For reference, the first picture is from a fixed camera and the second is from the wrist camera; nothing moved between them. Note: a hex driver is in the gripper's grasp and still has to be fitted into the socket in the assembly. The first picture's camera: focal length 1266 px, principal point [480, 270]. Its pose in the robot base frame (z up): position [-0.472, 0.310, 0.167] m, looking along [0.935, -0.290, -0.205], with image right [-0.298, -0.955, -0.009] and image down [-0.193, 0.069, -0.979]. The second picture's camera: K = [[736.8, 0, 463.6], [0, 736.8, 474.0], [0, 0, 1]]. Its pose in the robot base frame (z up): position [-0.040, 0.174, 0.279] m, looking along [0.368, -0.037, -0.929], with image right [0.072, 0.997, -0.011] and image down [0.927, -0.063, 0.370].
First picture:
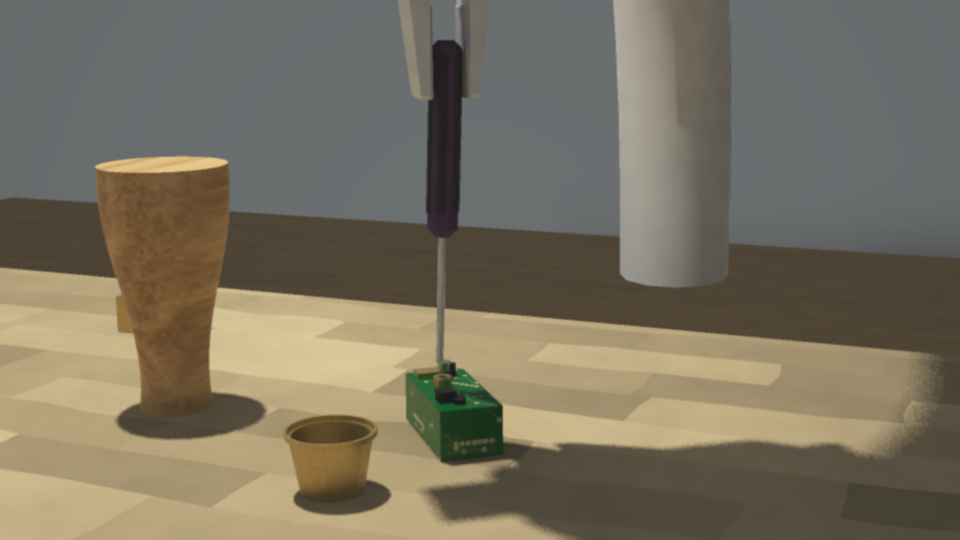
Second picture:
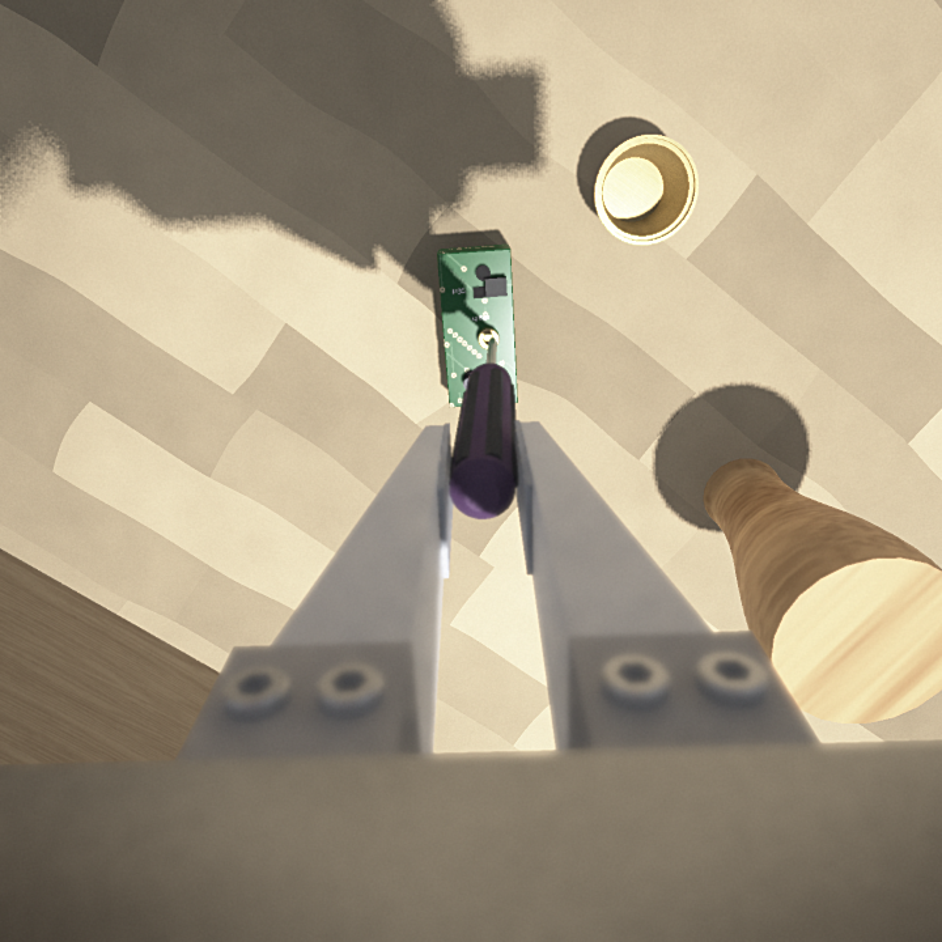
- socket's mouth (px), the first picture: [442, 376]
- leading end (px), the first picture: [439, 362]
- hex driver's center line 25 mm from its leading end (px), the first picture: [440, 302]
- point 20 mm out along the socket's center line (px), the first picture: [441, 329]
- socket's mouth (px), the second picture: [488, 339]
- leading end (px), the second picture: [492, 341]
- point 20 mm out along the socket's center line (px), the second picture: [490, 351]
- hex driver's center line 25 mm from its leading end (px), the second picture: [491, 358]
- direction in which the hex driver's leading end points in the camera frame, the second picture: [0.05, -0.39, 0.92]
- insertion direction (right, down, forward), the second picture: [0.01, -0.37, 0.93]
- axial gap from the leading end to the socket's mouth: 6.2 mm
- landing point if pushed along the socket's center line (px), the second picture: [492, 337]
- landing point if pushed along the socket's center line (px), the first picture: [439, 376]
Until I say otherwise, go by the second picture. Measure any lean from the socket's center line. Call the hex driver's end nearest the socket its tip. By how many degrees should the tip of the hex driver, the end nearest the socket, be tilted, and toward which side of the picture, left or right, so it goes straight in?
2° to the left
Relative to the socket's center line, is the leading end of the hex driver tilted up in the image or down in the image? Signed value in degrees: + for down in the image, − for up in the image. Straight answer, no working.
-1
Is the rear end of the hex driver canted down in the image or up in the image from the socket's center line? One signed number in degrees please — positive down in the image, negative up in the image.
1
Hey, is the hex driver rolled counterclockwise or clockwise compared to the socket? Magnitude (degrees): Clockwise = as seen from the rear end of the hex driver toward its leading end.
Unclear from this view: somewhere between 13° clockwise and 21° counterclockwise. I'd look again from closer, or from another side.
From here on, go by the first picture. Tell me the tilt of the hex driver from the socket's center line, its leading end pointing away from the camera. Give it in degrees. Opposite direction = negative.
-1
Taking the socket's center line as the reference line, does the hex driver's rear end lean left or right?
right
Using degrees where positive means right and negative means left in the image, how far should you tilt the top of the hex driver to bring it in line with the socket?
-2°
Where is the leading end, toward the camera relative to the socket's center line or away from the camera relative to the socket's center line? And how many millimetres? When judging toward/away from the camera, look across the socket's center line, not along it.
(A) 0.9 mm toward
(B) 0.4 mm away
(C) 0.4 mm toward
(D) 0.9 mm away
A
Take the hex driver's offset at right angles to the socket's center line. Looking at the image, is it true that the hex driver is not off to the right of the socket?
Yes
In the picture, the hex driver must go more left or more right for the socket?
More right
